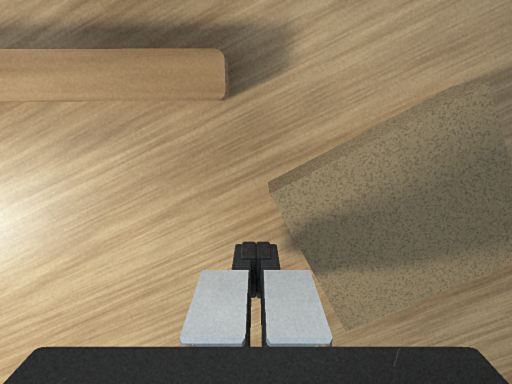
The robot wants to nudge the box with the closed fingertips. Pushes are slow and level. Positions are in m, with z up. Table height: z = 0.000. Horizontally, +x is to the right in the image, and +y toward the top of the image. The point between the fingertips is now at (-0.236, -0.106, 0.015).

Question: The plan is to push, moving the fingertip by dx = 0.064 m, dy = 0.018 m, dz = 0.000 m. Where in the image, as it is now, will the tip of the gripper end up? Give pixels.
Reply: (388, 227)

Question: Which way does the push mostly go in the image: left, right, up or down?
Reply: right

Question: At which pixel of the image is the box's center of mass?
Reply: (396, 215)

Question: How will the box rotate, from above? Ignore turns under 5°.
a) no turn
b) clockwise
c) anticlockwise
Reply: a

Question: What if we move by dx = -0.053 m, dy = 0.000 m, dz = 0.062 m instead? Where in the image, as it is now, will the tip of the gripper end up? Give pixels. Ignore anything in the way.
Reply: (66, 377)

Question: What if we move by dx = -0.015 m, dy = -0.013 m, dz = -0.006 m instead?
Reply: (227, 276)

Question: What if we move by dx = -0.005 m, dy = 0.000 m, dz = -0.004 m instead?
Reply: (245, 257)

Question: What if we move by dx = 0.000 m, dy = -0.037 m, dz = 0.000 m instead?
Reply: (256, 321)

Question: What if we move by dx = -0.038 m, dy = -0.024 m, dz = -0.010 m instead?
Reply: (188, 290)
